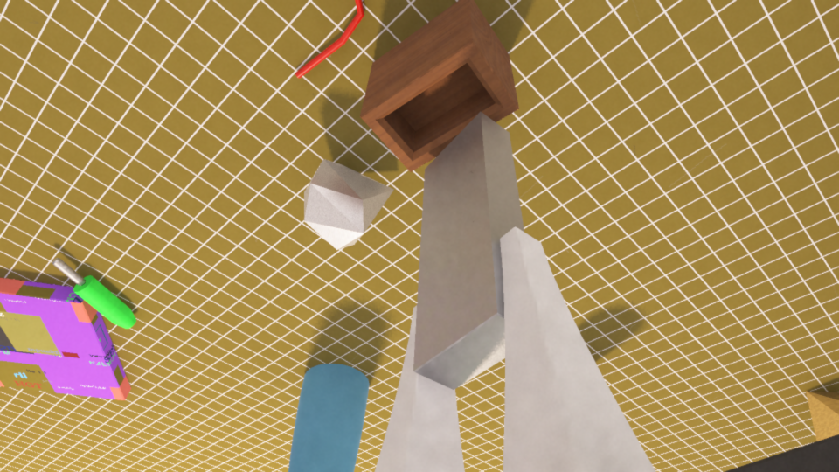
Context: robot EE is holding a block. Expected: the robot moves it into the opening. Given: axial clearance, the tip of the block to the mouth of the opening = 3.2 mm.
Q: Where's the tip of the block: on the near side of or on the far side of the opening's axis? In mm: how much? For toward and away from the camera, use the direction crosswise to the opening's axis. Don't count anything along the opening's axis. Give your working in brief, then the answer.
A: Tip at (465, 151), opening at (438, 113)
Gap along the axis ≈ 3.2 mm
Pushed straight in, it lands at (465, 145)
Its miss has a component of 32.4 px to the far side
Scale that way ≈ 2.84 px/mm
Offset = 32.4 / 2.84 = 11.4 mm
Answer: far side, 11.4 mm

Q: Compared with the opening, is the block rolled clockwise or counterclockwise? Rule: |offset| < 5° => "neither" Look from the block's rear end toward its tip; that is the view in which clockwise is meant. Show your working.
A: Across its tip, its midline runs from (451, 141) to (479, 160)
Matched to the opening, that would run from (455, 138) to (475, 163)
So it's rolled about 16° counterclockwise
Answer: counterclockwise
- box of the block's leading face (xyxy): [424, 110, 509, 186]
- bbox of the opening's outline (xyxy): [382, 65, 496, 155]
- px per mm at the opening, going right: 3.4
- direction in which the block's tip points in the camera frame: [0.04, -0.69, 0.73]
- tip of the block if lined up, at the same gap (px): (438, 118)
